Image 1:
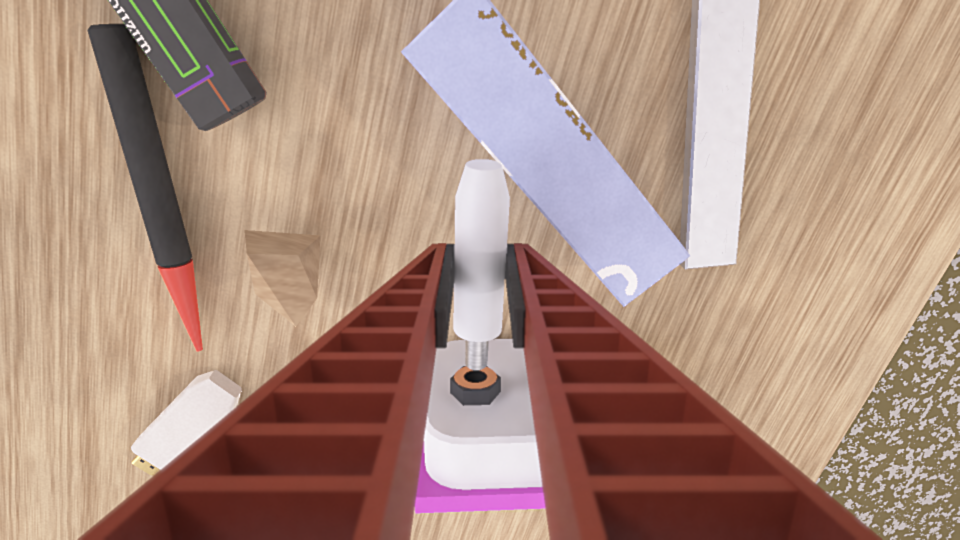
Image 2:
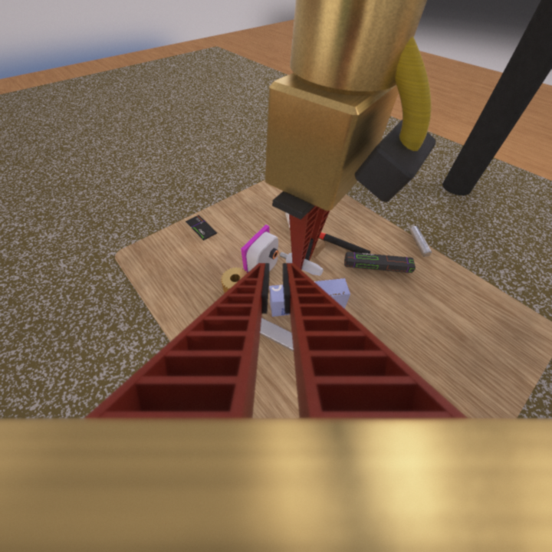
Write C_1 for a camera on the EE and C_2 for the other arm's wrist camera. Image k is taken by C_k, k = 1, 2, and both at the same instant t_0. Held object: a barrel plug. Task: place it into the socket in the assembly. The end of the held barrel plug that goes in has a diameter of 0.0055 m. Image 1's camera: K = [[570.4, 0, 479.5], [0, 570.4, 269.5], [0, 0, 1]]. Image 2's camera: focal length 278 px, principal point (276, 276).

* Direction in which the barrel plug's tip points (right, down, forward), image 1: [-0.03, 0.88, 0.47]
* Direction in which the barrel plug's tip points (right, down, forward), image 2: [-0.81, -0.40, 0.43]
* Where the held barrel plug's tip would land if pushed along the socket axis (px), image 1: (476, 387)
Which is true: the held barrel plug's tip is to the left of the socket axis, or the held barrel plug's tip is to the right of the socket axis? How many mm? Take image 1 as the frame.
0.2 mm right
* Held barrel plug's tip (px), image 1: (476, 365)
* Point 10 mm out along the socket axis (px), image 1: (475, 342)
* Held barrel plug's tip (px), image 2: (280, 254)
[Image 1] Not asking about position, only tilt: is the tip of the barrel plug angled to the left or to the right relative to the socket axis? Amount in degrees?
1.8° left
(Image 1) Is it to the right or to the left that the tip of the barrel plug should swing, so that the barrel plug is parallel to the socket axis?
Right
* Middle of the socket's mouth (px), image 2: (275, 254)
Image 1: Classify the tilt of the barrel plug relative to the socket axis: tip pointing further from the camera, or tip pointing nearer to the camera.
Further
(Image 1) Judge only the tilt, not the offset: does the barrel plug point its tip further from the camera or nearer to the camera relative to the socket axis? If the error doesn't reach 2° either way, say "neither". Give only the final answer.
Further
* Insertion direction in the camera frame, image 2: [-0.83, -0.45, 0.33]
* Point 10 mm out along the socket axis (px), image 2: (283, 258)
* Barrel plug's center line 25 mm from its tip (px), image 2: (299, 262)
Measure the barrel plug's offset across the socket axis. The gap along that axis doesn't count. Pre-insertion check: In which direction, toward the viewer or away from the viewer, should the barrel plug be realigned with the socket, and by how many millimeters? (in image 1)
Away from the viewer, 5.1 mm
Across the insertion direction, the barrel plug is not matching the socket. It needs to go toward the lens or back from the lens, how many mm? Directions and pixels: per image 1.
Back from the lens, 5.1 mm.
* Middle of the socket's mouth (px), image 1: (475, 376)
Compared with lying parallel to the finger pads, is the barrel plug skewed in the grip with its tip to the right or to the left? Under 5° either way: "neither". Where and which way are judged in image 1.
neither
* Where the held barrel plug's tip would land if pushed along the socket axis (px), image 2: (275, 251)
